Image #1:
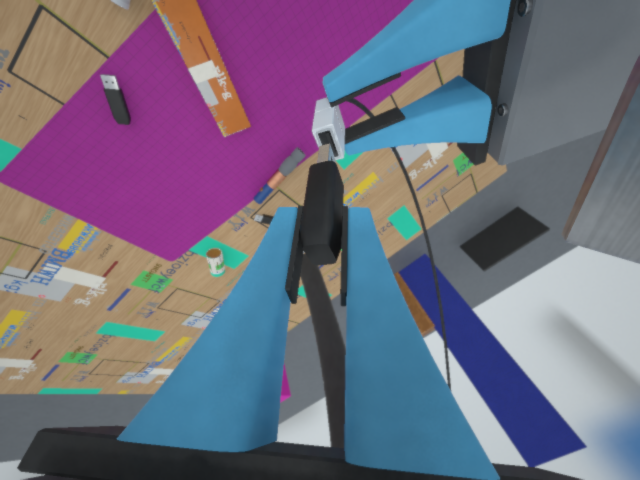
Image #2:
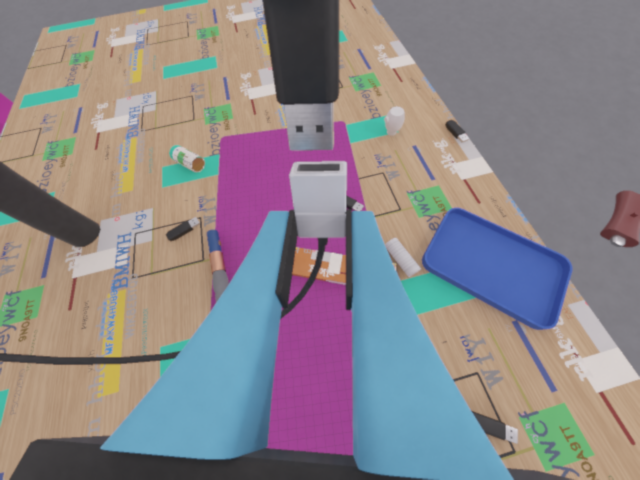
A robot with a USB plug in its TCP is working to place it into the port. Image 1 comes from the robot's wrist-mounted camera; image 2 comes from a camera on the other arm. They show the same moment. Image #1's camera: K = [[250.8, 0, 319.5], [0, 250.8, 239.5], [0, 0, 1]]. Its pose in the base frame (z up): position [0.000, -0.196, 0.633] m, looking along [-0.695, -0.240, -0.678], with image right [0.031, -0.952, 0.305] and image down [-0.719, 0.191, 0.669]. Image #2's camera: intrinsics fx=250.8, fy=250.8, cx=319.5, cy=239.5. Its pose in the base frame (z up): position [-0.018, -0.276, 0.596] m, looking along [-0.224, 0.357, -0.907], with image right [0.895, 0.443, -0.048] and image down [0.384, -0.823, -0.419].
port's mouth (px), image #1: (328, 145)
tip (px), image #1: (328, 157)
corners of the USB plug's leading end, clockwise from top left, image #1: (318, 145), (330, 143), (338, 167), (327, 170)
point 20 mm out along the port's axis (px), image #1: (325, 177)
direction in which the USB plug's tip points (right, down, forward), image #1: [0.08, -0.81, 0.58]
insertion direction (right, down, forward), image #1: [0.07, -0.82, 0.57]
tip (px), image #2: (312, 147)
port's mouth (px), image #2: (318, 167)
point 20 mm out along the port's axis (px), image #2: (313, 90)
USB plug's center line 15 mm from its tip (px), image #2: (307, 85)
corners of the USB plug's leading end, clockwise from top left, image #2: (292, 144), (333, 144), (332, 150), (289, 150)
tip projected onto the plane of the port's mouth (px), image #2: (313, 167)
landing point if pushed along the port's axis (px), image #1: (329, 148)
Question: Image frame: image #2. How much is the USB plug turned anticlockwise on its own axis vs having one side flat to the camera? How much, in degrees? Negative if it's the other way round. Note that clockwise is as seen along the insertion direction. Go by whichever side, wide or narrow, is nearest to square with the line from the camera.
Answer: -9
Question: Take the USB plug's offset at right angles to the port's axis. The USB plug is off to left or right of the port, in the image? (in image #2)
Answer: Left
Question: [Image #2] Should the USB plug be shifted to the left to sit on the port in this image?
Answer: No
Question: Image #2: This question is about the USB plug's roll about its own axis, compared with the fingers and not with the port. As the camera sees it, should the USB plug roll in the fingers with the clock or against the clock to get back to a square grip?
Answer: with the clock
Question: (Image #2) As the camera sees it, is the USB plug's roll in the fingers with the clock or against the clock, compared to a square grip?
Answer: against the clock
